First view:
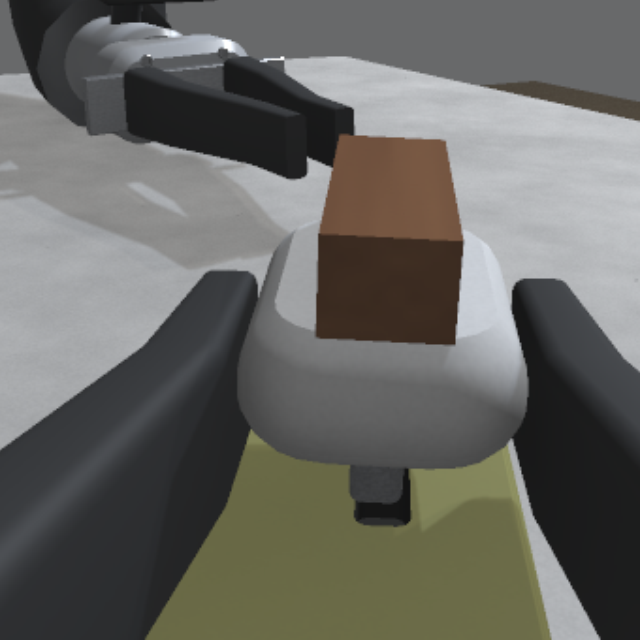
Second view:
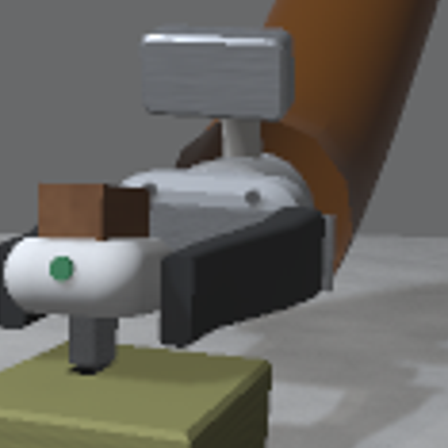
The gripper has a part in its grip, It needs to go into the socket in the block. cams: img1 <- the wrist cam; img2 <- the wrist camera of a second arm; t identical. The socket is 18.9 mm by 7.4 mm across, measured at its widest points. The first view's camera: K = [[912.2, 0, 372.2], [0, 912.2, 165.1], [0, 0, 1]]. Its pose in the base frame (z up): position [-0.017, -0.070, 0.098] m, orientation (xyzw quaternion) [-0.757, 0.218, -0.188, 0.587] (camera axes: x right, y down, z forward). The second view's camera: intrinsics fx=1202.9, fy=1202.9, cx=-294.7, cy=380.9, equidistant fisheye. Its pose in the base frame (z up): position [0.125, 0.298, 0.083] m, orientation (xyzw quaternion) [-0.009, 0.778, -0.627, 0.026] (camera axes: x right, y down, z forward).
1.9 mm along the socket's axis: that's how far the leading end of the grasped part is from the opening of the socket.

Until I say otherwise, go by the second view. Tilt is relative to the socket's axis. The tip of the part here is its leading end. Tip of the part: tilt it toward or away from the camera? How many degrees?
Away, 4°
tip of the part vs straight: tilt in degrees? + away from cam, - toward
-4°
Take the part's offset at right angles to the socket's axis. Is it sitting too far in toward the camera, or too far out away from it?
Too far in toward the camera
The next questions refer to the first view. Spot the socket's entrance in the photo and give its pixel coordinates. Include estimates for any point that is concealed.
[383, 483]
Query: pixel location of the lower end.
[376, 461]
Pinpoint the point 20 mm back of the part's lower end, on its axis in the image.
[383, 332]
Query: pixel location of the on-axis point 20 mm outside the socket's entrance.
[387, 349]
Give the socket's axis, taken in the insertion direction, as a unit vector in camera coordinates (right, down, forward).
[-0.03, 0.97, 0.24]
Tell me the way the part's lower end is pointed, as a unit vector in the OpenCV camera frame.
[-0.05, 0.95, 0.31]
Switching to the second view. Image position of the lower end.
[92, 361]
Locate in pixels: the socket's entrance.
[91, 367]
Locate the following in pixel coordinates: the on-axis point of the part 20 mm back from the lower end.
[95, 277]
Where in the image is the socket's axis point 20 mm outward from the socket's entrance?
[94, 284]
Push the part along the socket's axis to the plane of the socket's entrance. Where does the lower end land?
[92, 369]
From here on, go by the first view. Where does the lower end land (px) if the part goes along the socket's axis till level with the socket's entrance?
[375, 473]
